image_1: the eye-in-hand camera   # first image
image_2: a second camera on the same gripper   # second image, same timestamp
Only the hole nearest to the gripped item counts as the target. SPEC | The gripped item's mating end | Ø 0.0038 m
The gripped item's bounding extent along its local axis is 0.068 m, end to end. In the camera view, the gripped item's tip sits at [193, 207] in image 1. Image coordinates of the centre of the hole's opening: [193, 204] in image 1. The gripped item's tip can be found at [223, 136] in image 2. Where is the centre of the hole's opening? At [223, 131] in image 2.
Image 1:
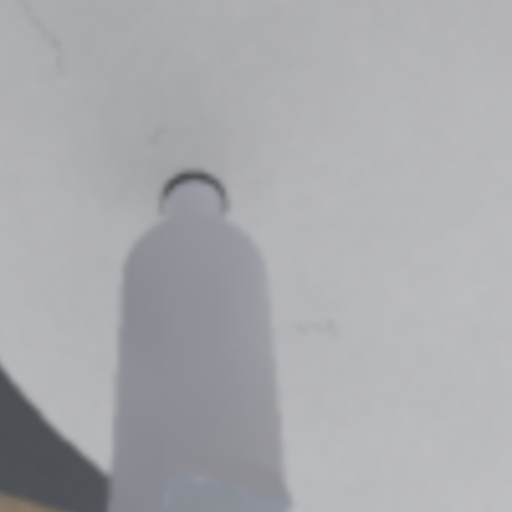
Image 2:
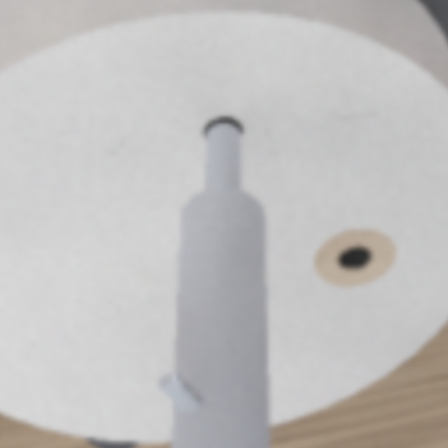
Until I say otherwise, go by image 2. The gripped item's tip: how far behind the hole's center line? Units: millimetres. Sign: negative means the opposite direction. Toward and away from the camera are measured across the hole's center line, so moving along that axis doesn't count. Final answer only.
0.0

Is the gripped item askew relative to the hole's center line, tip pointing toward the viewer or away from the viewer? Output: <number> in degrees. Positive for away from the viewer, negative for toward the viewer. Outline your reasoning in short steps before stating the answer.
If it were straight, the gripped item would be seen about 45° from end-on
It's seen about 41° from end-on
Its rear end leans 45 - 41 = 4° toward the viewer, so its tip points away from the viewer
=> 4
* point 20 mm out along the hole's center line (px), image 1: [180, 288]
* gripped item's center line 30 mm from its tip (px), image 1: [197, 416]
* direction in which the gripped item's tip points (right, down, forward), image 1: [-0.01, -0.48, 0.88]
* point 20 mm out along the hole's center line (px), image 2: [247, 274]
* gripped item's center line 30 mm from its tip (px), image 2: [221, 356]
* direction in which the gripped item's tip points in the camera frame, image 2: [0.01, -0.54, 0.84]
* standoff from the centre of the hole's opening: 0.8 mm
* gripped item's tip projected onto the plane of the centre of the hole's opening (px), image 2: [222, 131]
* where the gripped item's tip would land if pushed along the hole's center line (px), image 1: [194, 204]
